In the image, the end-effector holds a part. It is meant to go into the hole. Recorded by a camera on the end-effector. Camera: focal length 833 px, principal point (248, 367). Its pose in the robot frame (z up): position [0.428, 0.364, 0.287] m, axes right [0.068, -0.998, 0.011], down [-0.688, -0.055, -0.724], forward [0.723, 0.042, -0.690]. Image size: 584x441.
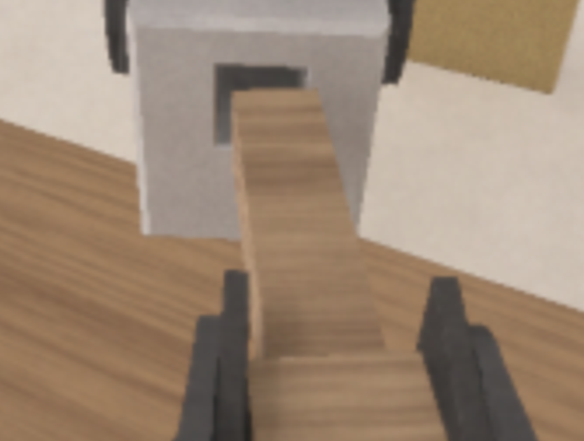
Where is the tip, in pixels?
(273, 125)
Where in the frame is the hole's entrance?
(260, 109)
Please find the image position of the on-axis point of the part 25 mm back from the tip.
(295, 248)
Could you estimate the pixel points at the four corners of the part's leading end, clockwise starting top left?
(232, 89), (317, 86), (311, 159), (232, 162)
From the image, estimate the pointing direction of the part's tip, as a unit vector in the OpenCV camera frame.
[-0.08, -0.74, 0.67]
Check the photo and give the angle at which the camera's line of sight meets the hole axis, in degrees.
30
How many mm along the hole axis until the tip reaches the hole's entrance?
3.3 mm
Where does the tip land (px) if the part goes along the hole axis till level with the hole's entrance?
(273, 112)
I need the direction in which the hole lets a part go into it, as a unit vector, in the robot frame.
[1.00, 0.04, 0.06]
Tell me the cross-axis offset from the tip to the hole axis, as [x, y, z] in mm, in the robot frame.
[-0.1, 1.7, 0.4]
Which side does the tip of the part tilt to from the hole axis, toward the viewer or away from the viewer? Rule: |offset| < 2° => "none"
none
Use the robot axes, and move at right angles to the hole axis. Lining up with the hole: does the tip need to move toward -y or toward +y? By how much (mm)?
1.7 mm +y
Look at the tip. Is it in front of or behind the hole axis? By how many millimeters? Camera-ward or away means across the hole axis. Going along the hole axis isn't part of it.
0.4 mm behind
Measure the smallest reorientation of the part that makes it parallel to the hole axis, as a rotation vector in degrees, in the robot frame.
[0, 1, -6]
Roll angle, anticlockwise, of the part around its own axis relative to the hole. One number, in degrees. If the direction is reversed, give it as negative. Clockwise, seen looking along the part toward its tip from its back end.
+1
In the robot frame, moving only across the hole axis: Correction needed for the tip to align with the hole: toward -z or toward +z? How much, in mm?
0.4 mm +z
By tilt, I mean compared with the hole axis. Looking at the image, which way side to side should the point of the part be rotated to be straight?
Right
